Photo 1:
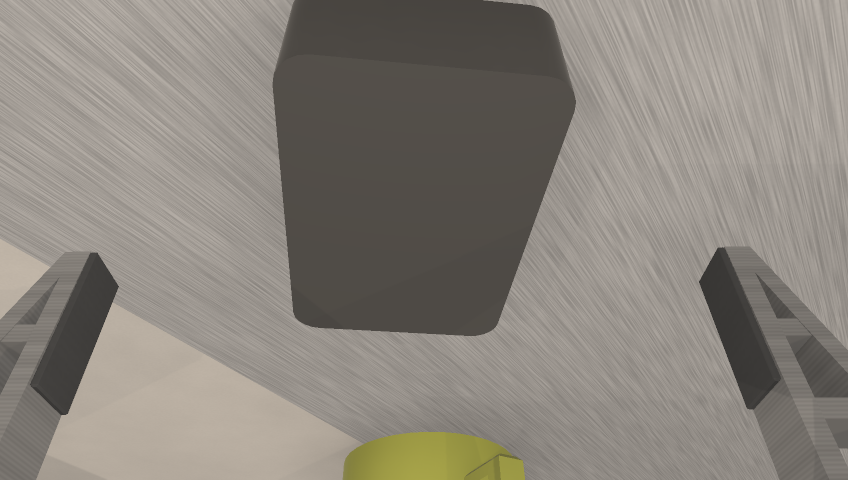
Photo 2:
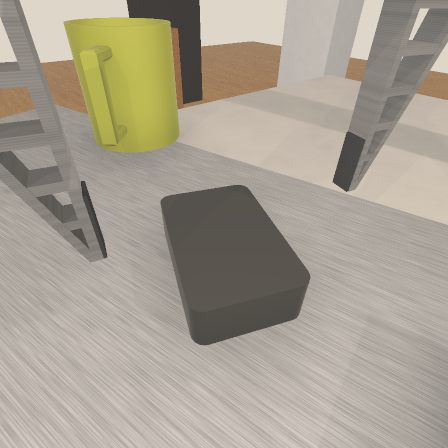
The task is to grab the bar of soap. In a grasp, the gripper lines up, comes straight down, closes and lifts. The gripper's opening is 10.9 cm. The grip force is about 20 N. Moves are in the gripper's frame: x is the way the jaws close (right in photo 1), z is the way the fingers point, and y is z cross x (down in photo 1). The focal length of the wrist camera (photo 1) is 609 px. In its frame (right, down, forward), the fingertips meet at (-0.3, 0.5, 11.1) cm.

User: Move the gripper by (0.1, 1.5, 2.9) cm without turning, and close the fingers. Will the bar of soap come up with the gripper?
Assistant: Yes.

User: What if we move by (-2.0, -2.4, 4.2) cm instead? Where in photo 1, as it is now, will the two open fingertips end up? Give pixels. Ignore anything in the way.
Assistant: (29, 29) and (581, 25)

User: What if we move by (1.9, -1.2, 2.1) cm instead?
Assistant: (218, 141) and (793, 137)

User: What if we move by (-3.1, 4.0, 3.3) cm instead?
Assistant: (92, 266) and (501, 263)

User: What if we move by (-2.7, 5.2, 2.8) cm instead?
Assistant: (118, 307) and (512, 304)

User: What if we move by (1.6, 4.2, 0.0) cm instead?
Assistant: (250, 380) and (714, 376)
